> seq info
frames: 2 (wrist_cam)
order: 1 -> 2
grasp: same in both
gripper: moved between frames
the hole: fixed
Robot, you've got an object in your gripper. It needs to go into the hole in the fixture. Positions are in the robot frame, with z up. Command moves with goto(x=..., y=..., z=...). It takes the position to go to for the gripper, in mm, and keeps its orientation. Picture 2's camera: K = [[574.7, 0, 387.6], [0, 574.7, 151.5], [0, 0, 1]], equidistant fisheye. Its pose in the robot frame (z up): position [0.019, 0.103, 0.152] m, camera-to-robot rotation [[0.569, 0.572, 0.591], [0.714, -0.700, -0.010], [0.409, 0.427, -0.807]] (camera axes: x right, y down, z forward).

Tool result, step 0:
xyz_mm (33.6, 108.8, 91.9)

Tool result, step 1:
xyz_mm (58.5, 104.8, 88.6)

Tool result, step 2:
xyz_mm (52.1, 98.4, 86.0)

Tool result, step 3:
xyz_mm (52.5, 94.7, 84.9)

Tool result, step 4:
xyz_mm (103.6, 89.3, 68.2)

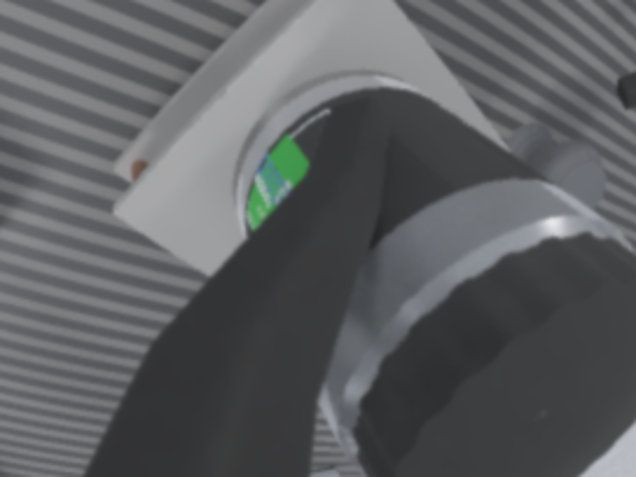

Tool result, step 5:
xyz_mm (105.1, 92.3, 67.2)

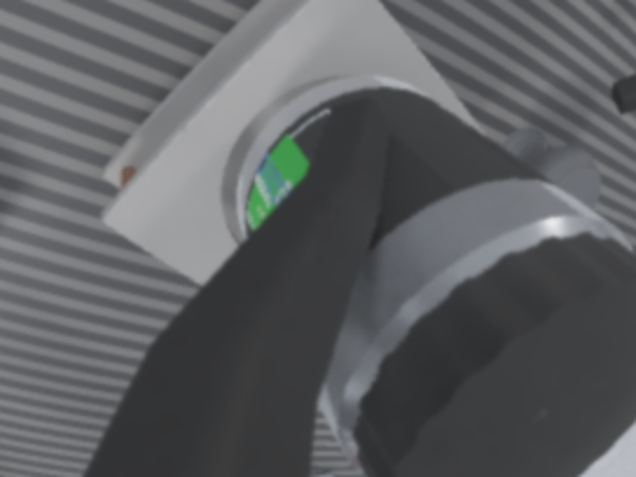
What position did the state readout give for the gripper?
(105.1, 92.3, 67.2)
